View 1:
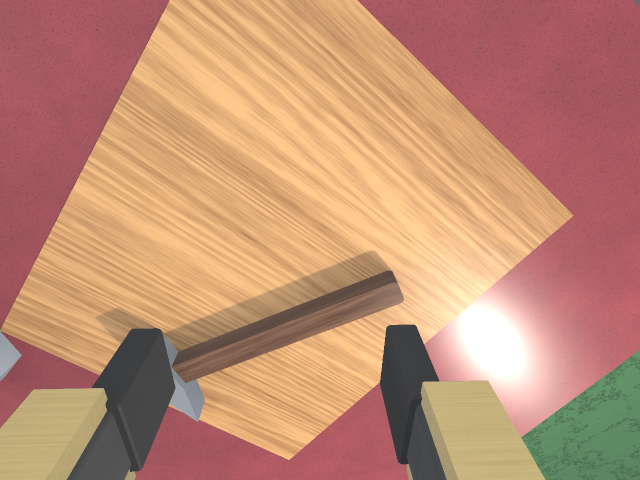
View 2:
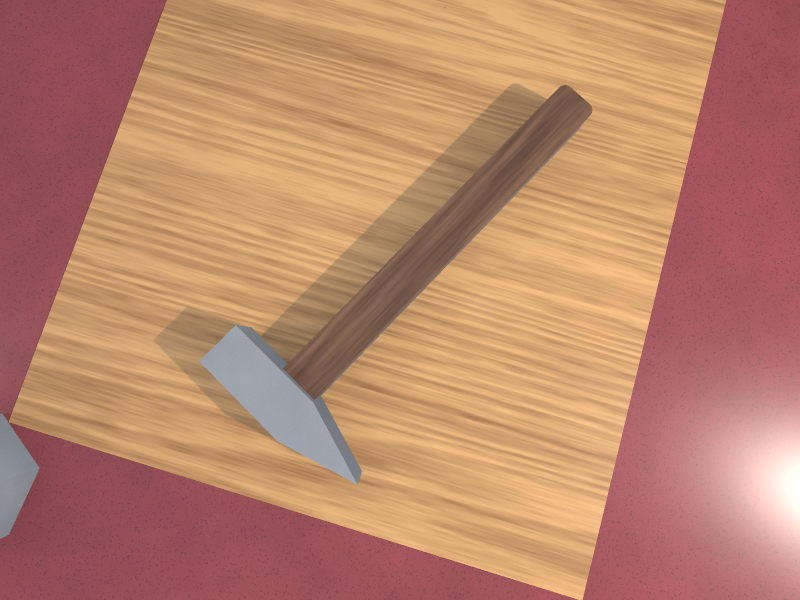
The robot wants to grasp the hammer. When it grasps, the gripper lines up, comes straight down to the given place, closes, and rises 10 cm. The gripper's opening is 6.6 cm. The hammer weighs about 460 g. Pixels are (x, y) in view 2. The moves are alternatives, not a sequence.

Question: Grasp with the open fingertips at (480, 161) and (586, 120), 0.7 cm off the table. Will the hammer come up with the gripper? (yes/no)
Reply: no

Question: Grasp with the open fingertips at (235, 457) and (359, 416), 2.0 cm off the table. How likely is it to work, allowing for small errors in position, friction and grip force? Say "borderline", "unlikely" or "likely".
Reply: likely

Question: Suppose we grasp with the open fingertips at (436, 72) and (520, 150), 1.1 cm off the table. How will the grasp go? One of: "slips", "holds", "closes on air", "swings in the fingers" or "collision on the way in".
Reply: collision on the way in

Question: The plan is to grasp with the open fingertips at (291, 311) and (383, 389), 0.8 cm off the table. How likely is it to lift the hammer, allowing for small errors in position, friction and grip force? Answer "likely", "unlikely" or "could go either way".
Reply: likely

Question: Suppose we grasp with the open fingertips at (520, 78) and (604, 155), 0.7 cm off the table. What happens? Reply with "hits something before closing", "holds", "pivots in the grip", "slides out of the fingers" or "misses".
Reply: pivots in the grip
